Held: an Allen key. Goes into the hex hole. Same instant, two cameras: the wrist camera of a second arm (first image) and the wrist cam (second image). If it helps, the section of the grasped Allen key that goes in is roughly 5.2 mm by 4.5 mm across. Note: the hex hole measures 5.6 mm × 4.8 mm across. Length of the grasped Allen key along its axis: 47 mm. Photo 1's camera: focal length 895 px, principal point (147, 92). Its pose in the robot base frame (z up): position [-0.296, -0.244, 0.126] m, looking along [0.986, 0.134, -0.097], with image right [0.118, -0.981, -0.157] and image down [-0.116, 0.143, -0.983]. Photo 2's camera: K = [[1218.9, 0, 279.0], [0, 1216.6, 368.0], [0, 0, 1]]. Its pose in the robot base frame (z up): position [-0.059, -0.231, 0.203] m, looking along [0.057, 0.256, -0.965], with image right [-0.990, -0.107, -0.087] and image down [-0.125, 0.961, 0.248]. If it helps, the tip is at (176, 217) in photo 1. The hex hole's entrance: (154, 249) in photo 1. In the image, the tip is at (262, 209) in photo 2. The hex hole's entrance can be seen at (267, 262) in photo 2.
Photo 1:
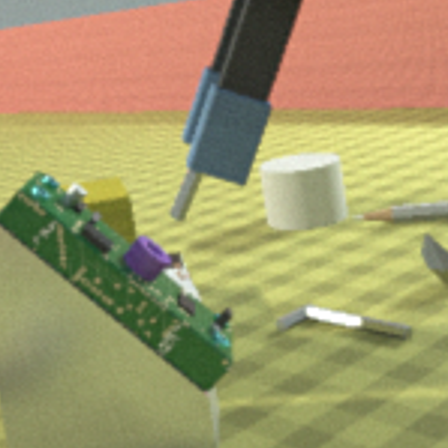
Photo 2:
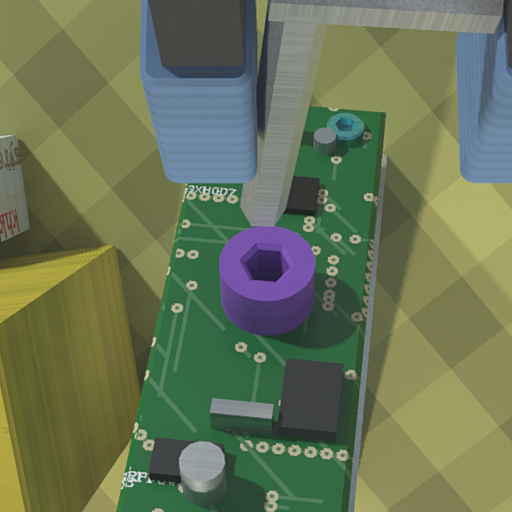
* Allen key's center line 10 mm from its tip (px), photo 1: (189, 186)
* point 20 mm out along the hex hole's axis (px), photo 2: (265, 147)
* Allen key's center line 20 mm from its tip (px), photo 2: (277, 129)
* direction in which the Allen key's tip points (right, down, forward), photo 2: [-0.08, 0.26, 0.96]
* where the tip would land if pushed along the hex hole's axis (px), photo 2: (263, 270)
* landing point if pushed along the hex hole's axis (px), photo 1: (151, 246)
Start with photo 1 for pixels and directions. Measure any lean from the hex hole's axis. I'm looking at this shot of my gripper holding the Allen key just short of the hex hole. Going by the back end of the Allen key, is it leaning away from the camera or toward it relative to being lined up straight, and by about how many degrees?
Toward the camera, 9°
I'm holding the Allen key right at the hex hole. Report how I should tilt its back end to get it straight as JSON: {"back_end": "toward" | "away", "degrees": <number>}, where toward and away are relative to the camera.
{"back_end": "away", "degrees": 9}
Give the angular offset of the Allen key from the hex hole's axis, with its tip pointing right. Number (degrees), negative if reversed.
16
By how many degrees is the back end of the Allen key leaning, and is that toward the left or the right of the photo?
16°, toward the left.
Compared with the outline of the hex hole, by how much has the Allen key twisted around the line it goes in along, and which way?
Anticlockwise, 7°.
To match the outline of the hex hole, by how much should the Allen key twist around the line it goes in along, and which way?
Clockwise, 7°.
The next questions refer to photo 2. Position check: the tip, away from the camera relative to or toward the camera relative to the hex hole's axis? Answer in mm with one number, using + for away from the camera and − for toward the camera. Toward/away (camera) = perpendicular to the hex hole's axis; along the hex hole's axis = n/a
-1.3
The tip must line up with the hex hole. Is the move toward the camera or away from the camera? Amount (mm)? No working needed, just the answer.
away, 1.3 mm
